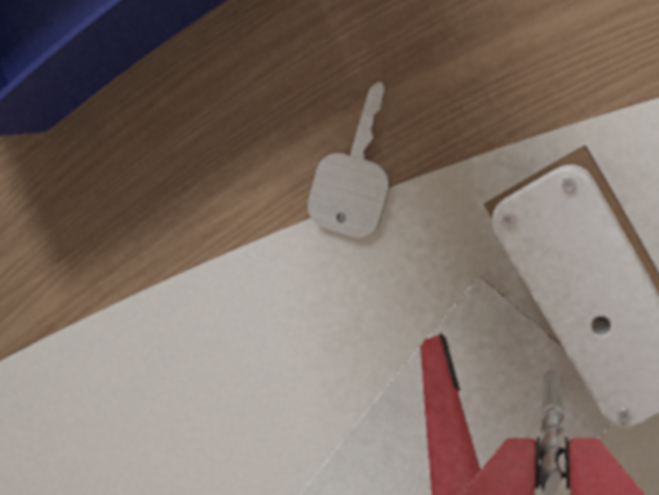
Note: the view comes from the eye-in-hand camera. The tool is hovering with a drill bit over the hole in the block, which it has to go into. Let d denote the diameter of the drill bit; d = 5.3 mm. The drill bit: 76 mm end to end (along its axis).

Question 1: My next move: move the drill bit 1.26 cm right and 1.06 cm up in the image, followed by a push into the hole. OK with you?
No. Swing the drill bit's tail end 4 degrees left and 3 degrees down in the image, pivoting on its leading end. Then make that move, and push it straight in.
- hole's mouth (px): (601, 326)
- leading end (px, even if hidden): (552, 378)
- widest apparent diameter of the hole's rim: 20 px
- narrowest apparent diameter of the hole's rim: 19 px
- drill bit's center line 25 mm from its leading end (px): (552, 404)
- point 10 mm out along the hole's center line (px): (600, 334)
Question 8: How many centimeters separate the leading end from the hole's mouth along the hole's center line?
Can't tell exactly from nearly end-on: roughly 1.20 to 3.70 cm. A side view would help.
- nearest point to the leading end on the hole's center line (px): (599, 341)
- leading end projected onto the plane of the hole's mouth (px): (557, 361)
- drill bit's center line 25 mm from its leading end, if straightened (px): (544, 409)
